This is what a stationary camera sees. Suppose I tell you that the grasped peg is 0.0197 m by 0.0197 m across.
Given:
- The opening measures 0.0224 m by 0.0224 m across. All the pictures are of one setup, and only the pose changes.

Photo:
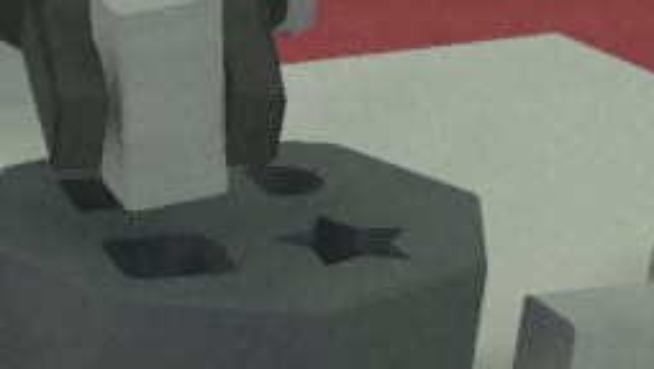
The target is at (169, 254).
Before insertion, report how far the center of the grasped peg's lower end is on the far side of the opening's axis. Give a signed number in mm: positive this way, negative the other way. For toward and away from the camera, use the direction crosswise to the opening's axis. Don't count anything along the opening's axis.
1
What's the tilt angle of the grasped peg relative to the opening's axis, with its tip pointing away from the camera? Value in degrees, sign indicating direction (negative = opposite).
4
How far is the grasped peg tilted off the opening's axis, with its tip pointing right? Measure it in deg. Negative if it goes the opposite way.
7
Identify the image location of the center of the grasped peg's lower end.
(164, 183)
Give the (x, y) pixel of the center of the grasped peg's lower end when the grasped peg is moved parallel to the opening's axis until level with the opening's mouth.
(159, 252)

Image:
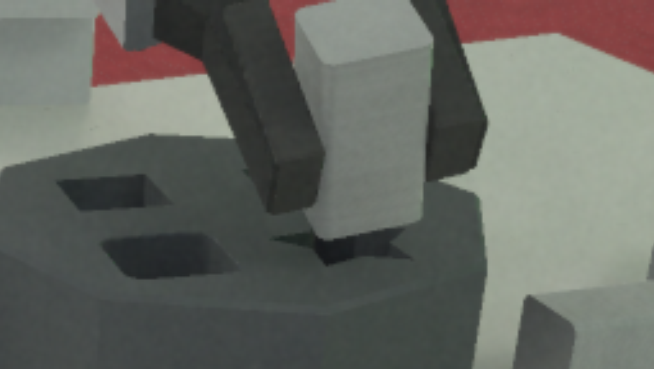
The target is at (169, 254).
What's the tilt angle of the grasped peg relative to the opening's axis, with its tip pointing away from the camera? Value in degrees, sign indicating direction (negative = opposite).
17
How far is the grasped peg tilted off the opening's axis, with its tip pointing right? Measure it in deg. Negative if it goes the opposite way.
4
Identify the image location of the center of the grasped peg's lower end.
(355, 200)
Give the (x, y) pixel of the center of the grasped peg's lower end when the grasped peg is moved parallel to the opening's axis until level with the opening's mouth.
(348, 259)

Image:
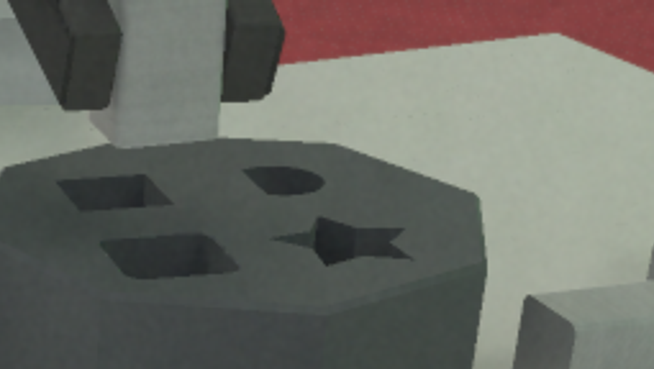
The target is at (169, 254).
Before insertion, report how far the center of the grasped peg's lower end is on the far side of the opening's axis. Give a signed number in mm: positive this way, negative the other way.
-6
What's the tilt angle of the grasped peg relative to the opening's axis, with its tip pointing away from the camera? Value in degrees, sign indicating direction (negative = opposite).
1
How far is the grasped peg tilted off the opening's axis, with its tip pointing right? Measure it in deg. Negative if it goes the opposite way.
2
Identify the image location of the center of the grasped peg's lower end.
(152, 127)
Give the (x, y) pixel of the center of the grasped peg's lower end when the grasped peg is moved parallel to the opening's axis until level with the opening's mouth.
(143, 264)

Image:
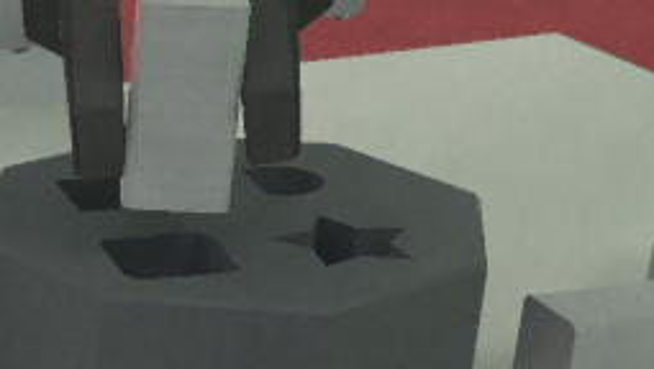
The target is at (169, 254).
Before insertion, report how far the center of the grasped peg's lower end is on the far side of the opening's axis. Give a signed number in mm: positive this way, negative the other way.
0
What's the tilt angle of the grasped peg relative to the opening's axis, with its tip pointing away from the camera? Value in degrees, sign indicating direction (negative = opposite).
-6
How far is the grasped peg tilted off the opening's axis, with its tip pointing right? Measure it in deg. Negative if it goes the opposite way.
-1
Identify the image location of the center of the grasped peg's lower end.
(173, 198)
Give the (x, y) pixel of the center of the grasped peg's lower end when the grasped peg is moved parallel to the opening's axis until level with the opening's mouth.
(168, 254)

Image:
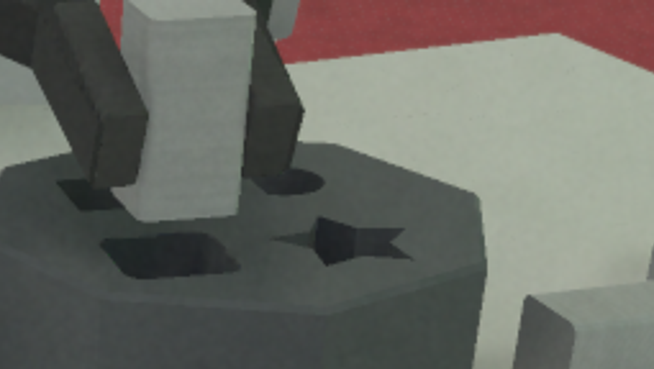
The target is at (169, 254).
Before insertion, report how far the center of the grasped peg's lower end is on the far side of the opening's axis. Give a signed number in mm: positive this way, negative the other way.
0
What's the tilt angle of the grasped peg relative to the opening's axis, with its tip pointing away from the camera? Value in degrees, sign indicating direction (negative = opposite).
0
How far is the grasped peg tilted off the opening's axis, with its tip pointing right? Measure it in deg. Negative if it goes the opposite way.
0
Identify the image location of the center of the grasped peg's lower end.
(173, 201)
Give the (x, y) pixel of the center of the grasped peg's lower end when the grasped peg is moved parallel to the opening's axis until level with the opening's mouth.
(169, 254)

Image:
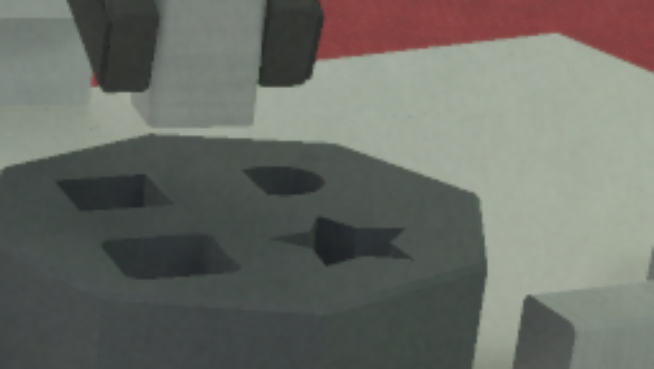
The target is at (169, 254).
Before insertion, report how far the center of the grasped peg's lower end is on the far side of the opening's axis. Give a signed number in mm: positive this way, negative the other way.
1
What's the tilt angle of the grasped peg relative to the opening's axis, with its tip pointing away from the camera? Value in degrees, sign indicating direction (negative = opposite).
-1
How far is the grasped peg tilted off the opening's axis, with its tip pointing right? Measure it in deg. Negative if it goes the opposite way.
-1
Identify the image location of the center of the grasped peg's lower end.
(191, 112)
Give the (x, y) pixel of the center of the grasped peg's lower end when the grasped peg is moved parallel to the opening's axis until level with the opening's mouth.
(179, 254)

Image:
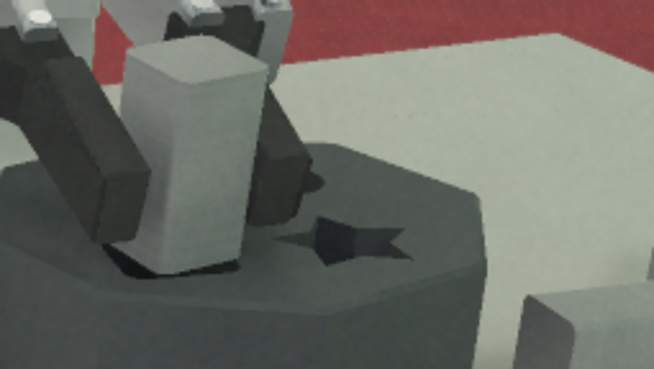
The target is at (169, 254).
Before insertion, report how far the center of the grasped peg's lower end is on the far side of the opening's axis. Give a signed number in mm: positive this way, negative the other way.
0
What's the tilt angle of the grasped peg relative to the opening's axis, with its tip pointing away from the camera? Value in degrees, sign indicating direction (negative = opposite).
4
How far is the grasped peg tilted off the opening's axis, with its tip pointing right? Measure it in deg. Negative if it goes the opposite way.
-3
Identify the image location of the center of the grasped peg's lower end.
(171, 246)
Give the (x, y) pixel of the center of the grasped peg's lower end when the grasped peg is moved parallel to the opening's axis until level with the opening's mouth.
(170, 254)

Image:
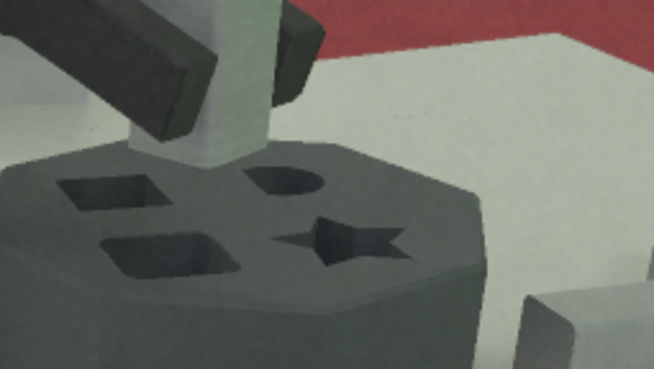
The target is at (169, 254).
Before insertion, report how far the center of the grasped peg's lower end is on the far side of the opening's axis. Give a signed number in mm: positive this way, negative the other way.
1
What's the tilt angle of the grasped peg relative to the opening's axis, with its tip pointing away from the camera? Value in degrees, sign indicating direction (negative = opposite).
0
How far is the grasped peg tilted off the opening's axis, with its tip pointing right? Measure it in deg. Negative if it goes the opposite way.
0
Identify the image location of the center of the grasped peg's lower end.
(197, 145)
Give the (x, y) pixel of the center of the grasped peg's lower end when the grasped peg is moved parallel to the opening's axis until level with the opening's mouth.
(188, 253)
